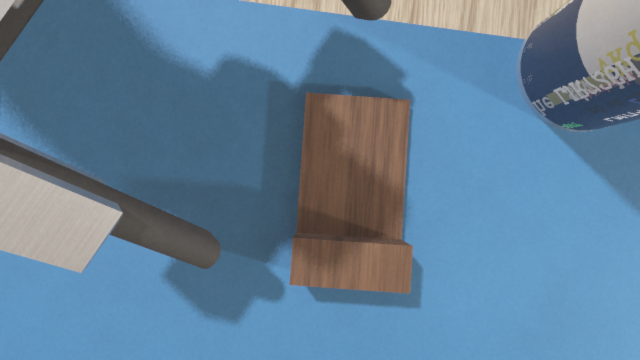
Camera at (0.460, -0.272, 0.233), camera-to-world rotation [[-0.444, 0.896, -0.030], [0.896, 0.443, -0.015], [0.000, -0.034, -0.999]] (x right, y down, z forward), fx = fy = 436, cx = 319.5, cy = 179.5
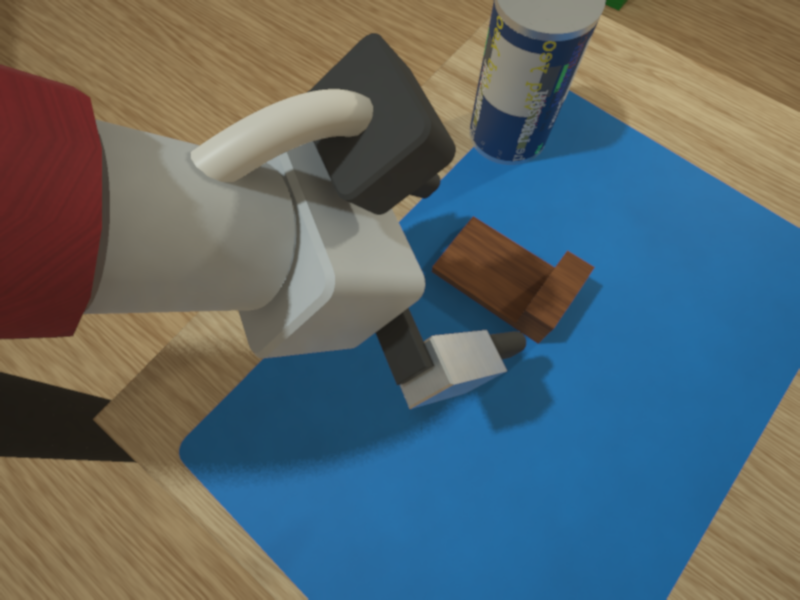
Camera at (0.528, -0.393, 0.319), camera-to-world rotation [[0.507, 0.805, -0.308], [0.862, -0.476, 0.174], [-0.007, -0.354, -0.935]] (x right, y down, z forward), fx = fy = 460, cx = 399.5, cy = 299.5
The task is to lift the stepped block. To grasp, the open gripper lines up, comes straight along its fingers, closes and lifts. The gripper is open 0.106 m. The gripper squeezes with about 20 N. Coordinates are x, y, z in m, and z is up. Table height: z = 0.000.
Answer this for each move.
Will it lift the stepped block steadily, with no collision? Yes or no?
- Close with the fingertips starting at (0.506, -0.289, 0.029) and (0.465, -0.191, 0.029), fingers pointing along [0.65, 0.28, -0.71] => Yes
